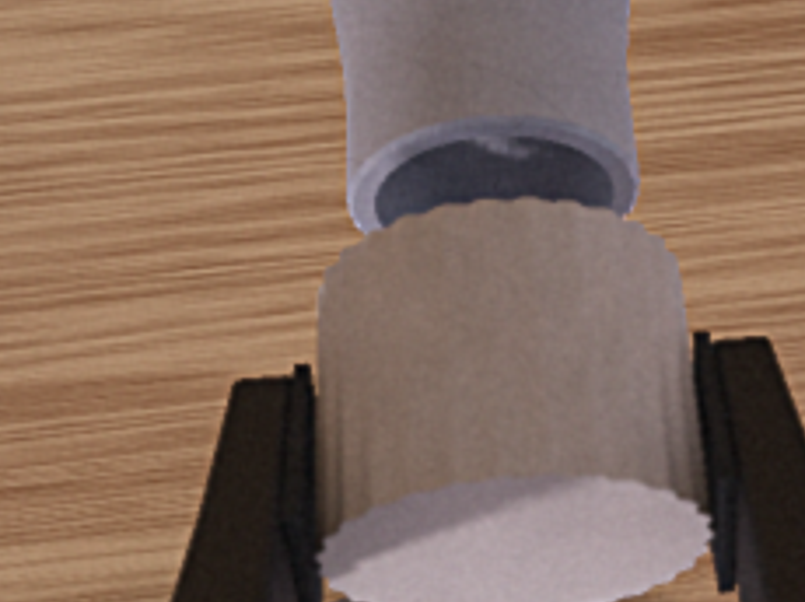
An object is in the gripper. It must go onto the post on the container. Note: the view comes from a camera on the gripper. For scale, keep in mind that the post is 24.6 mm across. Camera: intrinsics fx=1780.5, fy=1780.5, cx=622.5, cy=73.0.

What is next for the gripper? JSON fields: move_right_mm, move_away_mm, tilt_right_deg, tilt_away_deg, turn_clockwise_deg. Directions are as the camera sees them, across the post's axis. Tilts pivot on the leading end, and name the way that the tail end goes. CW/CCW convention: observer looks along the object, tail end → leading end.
{"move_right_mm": 0.0, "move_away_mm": -0.2, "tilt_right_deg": 0, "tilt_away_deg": 0, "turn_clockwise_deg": 0}
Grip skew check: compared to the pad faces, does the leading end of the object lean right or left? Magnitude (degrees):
0°
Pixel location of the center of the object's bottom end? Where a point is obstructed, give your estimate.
[500, 292]
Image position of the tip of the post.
[495, 201]
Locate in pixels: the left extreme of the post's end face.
[354, 211]
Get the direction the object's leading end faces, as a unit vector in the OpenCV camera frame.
[-0.09, -0.81, 0.57]
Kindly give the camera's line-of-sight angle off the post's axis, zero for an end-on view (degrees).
59°
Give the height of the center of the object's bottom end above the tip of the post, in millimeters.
8.5 mm
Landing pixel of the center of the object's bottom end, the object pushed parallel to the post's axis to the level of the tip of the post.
[495, 203]
